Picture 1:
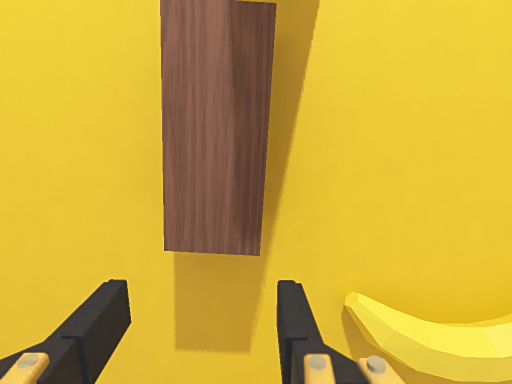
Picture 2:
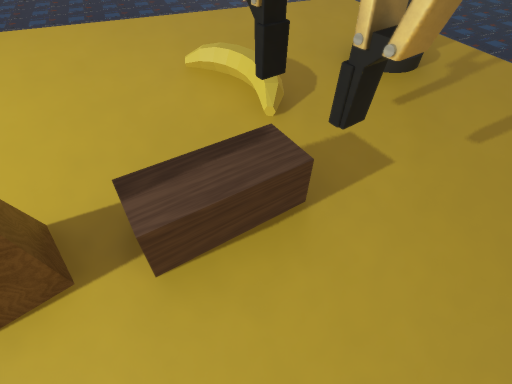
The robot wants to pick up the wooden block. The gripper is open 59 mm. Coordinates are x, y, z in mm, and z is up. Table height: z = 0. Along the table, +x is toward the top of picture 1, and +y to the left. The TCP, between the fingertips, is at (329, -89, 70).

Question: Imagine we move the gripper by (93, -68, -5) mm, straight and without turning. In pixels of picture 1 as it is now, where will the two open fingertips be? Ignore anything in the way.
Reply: (305, 53) and (477, 54)

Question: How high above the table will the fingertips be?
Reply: 65 mm

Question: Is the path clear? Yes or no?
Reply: Yes

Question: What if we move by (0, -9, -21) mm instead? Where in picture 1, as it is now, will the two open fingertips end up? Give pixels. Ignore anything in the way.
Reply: (165, 275) and (292, 276)

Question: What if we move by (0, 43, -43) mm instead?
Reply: (80, 254) and (190, 254)

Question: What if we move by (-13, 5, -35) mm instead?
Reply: (150, 283) and (263, 283)

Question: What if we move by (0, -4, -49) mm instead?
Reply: (171, 249) and (277, 250)
